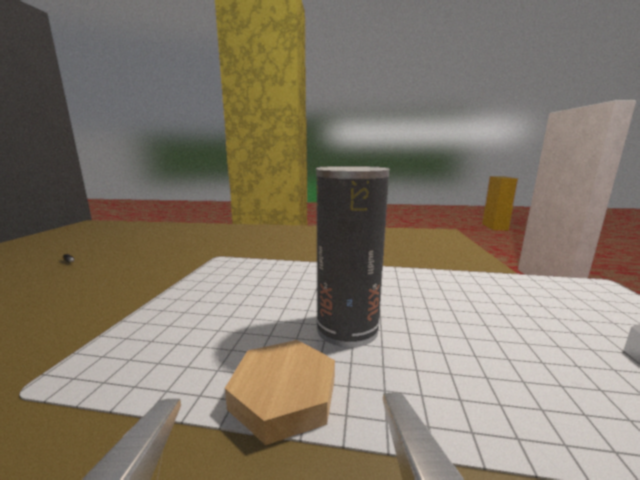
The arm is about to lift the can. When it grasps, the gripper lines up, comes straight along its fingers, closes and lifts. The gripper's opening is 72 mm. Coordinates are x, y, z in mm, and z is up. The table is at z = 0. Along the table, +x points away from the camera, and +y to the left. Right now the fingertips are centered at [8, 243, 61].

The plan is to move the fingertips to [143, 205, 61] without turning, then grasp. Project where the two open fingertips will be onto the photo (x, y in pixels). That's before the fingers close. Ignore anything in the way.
[304, 265] and [395, 264]

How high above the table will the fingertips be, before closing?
61 mm

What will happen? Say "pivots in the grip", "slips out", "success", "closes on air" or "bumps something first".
success

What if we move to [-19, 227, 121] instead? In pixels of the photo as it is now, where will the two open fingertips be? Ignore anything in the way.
[164, 275] and [497, 272]

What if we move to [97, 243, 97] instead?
[238, 235] and [357, 234]

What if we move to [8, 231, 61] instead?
[215, 402] and [416, 397]

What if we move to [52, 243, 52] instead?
[221, 346] and [364, 343]
